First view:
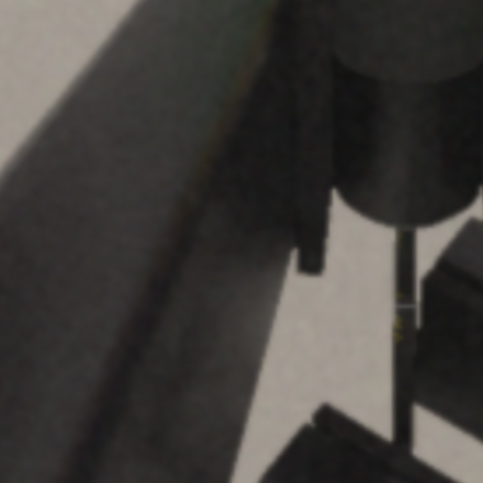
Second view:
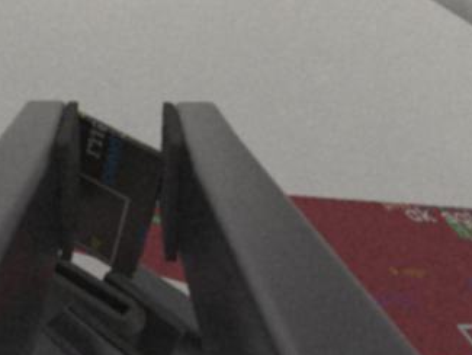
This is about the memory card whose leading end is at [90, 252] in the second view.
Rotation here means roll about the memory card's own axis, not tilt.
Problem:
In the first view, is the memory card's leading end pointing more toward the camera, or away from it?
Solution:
Toward

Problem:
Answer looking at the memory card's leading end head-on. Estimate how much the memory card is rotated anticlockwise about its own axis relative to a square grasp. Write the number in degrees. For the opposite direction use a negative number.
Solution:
33
